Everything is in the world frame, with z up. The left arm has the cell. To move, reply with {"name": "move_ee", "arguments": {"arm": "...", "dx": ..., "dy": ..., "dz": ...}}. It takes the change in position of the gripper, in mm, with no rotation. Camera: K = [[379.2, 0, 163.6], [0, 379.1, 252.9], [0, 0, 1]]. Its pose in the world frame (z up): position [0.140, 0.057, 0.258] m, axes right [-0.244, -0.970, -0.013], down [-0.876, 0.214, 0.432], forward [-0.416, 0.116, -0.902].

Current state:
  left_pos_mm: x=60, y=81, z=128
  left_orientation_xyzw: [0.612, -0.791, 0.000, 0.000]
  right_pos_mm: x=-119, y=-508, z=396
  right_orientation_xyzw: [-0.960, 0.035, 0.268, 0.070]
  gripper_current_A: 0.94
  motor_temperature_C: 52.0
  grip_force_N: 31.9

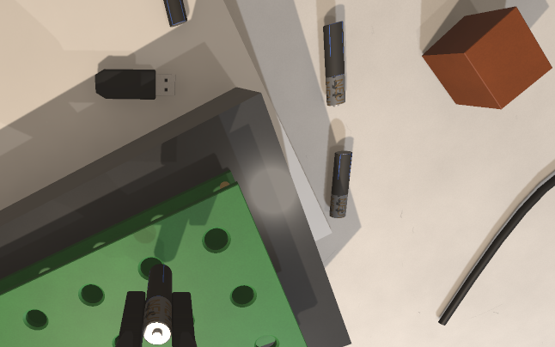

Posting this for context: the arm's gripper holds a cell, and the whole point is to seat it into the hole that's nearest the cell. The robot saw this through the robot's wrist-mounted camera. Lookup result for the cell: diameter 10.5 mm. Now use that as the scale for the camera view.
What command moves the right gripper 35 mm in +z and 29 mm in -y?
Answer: {"name": "move_ee", "arguments": {"arm": "right", "dx": 0, "dy": -29, "dz": 35}}
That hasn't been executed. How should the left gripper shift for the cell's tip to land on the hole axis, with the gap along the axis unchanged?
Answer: {"name": "move_ee", "arguments": {"arm": "left", "dx": -1, "dy": 5, "dz": 0}}
